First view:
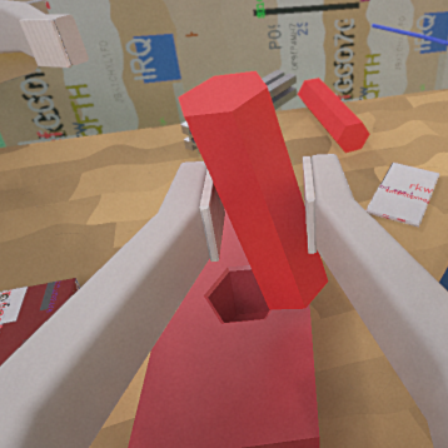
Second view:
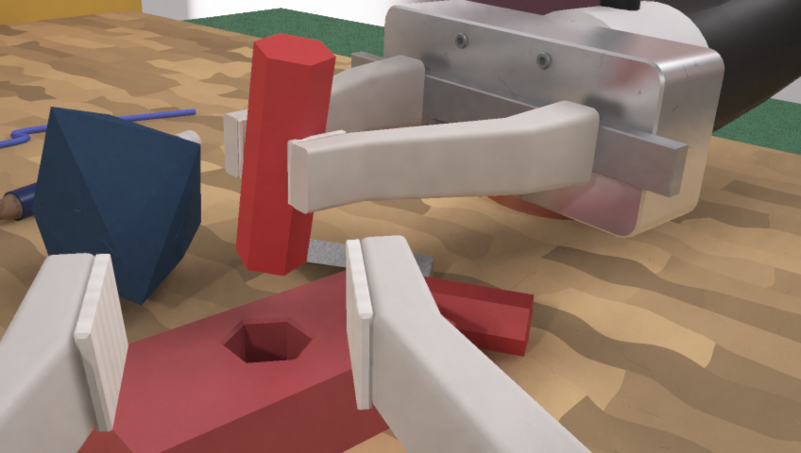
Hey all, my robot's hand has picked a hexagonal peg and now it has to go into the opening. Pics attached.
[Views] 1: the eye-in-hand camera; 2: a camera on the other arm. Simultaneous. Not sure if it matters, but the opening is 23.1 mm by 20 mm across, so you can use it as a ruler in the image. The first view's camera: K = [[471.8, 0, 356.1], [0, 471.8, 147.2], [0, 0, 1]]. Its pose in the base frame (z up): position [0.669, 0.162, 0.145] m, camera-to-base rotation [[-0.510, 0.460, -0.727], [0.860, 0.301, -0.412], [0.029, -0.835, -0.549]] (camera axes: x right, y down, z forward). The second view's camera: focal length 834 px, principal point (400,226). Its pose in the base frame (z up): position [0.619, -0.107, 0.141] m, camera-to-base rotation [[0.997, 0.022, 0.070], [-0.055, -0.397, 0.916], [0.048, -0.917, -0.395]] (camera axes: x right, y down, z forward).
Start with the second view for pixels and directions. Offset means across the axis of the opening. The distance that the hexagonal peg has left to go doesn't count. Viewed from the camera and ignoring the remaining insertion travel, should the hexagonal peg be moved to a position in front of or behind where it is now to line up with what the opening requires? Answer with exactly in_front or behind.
in_front
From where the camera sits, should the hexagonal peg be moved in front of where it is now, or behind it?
in front
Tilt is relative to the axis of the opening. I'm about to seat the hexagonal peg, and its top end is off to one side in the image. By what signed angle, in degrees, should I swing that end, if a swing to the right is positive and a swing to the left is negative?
-6°
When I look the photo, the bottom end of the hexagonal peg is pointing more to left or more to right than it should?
left
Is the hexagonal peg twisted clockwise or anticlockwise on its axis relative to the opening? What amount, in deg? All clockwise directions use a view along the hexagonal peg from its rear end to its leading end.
Clockwise, 14°
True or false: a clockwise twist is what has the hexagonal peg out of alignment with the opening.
True
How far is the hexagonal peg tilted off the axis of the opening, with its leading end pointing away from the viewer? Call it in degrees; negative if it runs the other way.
+10
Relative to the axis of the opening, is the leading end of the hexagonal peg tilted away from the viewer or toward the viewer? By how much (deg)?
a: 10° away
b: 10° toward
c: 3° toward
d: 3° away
a
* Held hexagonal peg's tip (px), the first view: (293,282)
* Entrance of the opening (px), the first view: (245,291)
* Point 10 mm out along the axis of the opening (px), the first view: (242,269)
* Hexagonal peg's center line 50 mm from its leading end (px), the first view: (238,134)
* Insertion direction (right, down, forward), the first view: [-0.03, 0.84, 0.55]
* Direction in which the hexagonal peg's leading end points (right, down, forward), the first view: [0.17, 0.81, 0.56]
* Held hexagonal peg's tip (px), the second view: (271,255)
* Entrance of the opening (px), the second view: (268,338)
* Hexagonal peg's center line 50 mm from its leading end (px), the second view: (290,89)
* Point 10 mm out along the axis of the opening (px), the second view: (267,305)
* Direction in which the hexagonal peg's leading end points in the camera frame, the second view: [-0.18, 0.83, 0.53]
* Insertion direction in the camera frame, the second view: [-0.05, 0.92, 0.39]
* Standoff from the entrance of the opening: 15.3 mm
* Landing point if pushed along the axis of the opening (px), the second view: (271,303)
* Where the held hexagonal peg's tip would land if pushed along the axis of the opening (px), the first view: (296,317)
